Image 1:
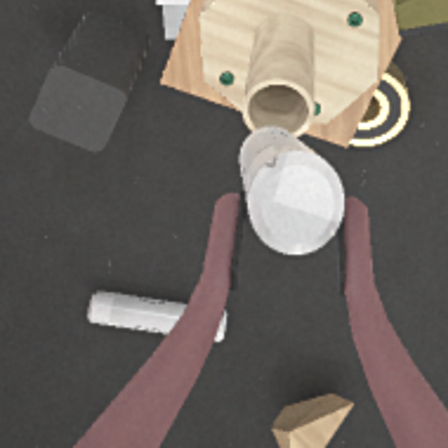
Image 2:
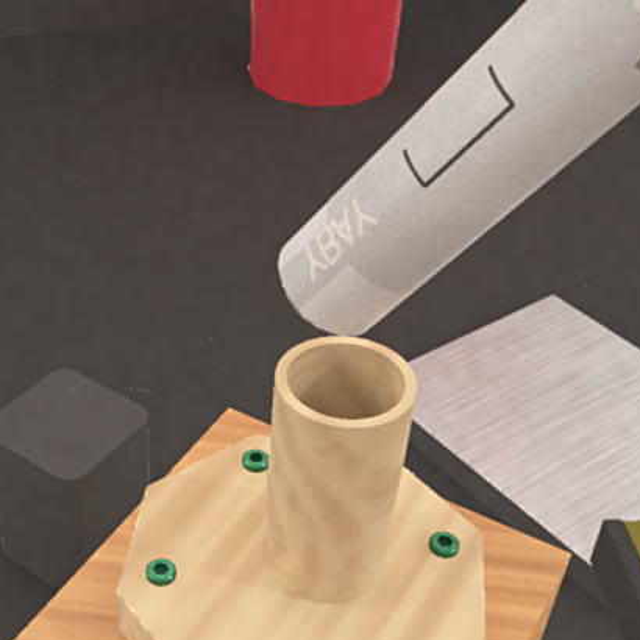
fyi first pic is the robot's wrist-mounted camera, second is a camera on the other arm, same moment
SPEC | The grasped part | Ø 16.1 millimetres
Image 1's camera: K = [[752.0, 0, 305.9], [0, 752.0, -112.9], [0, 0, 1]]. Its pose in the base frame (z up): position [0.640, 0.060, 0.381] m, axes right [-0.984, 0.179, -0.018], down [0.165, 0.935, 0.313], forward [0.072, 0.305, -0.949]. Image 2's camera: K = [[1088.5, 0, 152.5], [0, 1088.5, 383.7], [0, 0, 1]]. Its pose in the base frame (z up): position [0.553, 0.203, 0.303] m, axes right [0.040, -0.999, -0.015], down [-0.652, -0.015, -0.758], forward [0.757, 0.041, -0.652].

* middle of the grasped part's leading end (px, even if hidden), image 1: (269, 157)
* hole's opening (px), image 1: (278, 110)
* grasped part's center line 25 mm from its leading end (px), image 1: (276, 167)
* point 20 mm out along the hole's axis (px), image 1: (273, 157)
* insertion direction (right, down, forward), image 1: [0.02, -0.31, 0.95]
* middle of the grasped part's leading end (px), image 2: (318, 294)
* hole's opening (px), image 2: (345, 379)
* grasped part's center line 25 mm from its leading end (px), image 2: (441, 181)
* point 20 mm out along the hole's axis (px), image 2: (360, 264)
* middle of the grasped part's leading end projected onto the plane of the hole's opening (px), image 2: (311, 368)
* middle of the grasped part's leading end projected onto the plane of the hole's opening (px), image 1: (272, 126)
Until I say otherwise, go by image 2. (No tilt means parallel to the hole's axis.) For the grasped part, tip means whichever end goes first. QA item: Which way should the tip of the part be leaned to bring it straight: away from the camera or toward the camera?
The tip should be leaned 9° toward the camera.
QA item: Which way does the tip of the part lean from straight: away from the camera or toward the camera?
The tip leans 9° away from the camera.
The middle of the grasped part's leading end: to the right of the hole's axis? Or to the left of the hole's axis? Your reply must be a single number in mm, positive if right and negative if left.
-5.1
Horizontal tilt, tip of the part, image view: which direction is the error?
Left
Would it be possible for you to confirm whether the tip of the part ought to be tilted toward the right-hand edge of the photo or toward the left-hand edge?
It ought to be tilted toward the right-hand edge.
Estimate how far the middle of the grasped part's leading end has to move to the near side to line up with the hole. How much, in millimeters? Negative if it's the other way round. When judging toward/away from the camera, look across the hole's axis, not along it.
1.7
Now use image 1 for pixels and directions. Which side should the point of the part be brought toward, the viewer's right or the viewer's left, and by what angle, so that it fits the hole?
The viewer's right, 4°
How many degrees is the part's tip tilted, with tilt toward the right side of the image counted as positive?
-4°
